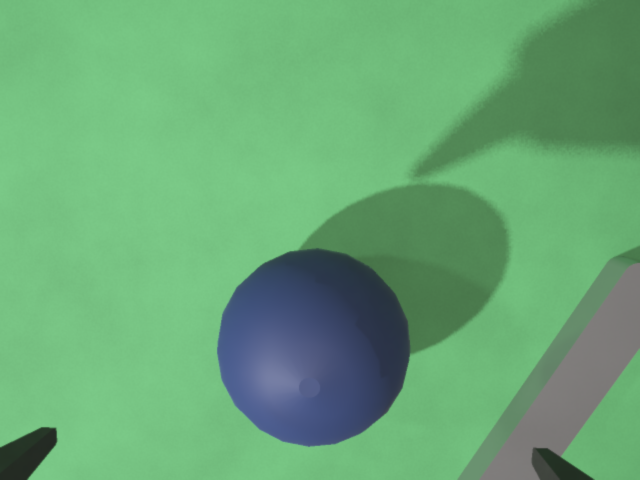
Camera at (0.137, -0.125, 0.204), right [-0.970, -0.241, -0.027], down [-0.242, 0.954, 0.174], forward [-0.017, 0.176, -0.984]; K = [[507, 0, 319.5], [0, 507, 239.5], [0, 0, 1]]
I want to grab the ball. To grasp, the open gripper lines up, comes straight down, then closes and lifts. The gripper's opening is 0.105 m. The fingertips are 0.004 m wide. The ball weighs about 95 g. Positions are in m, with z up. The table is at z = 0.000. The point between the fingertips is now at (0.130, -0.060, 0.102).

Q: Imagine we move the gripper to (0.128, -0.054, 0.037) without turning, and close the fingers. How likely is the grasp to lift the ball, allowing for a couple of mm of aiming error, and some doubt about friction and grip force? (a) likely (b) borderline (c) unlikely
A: a
